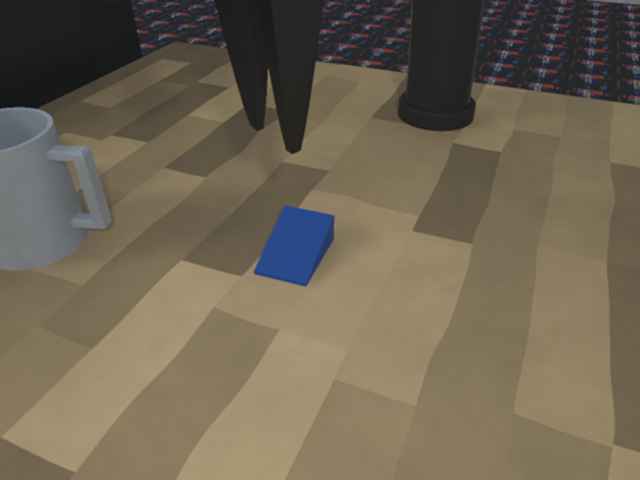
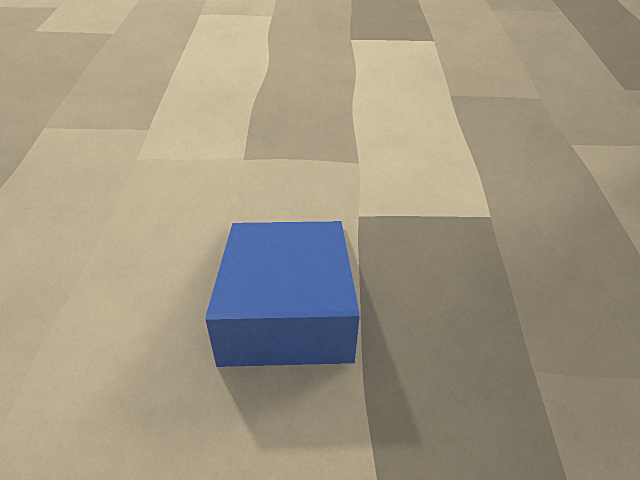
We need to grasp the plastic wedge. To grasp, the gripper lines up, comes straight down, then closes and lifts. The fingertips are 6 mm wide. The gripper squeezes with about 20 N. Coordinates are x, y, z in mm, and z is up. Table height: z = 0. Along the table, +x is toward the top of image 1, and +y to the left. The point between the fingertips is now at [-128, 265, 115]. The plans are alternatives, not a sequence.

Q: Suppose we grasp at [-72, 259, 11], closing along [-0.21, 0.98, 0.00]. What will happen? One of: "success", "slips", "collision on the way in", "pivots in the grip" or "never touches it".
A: slips

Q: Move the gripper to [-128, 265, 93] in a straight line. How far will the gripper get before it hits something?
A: All the way

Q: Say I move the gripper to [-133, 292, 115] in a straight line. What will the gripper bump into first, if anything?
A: Nothing

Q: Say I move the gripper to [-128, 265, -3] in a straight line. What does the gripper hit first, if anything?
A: The plastic wedge
